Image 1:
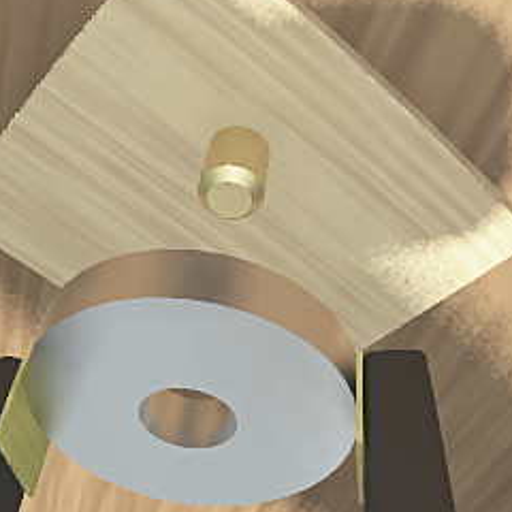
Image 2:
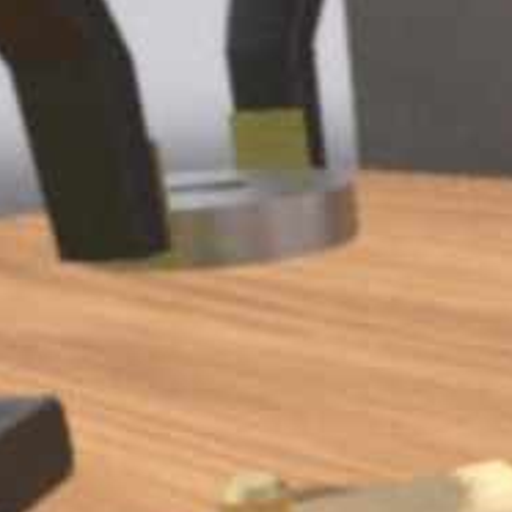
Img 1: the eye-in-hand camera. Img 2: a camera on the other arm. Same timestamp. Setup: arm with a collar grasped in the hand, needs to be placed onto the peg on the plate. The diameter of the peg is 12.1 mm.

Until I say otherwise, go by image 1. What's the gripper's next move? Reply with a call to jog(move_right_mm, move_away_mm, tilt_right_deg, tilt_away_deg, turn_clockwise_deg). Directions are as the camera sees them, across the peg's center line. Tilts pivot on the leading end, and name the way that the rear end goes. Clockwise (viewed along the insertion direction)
jog(0.1, 0.4, 0, 0, 0)
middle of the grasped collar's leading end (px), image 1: (196,370)
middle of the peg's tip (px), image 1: (229,199)
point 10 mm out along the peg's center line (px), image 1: (222,235)
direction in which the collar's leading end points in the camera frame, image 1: [0.04, -0.71, 0.70]
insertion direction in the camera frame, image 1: [0.04, -0.71, 0.70]
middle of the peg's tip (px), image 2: (252,480)
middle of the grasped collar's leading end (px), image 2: (216,243)
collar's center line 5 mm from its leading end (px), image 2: (211,211)
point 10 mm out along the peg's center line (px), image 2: (244,424)
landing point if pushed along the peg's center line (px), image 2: (250,479)
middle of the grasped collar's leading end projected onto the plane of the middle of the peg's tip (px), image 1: (229,198)
